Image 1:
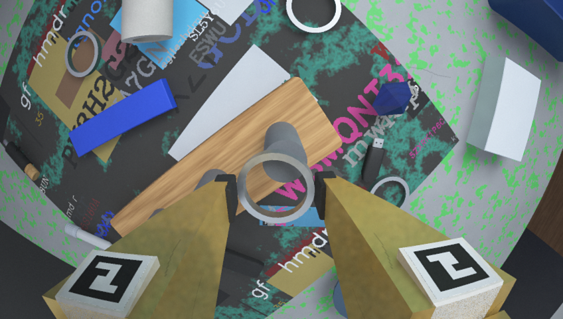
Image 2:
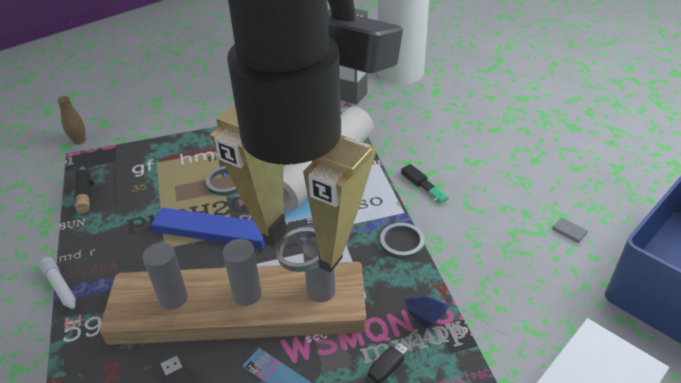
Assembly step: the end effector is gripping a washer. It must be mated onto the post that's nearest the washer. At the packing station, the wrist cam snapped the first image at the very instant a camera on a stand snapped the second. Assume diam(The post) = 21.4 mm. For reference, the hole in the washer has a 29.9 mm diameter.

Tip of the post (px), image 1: (284, 161)
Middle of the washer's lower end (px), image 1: (276, 185)
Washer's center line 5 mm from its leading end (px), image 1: (275, 189)
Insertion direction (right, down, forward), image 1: [-0.03, -0.31, 0.95]
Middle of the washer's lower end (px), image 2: (303, 252)
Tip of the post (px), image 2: (317, 246)
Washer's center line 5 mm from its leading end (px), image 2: (302, 246)
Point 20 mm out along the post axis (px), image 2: (316, 226)
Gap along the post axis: 2.4 mm
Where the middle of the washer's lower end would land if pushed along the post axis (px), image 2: (303, 254)
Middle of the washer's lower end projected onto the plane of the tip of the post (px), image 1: (276, 183)
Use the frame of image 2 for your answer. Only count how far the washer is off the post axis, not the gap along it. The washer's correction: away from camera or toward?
Away from the camera.
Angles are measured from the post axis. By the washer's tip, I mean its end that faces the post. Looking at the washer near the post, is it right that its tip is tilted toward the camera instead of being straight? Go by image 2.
Yes
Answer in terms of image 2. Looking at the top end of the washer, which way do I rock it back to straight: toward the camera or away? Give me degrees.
Toward the camera, 3°
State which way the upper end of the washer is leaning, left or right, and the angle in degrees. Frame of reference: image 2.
Left, 7 degrees
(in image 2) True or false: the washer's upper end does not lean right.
true
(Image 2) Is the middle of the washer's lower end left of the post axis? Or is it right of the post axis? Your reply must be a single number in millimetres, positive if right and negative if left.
-10.1
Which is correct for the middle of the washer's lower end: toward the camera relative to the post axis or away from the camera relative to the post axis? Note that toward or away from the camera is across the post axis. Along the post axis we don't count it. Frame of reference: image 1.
Away
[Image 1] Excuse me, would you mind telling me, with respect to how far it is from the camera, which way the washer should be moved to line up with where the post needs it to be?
Nearer the camera
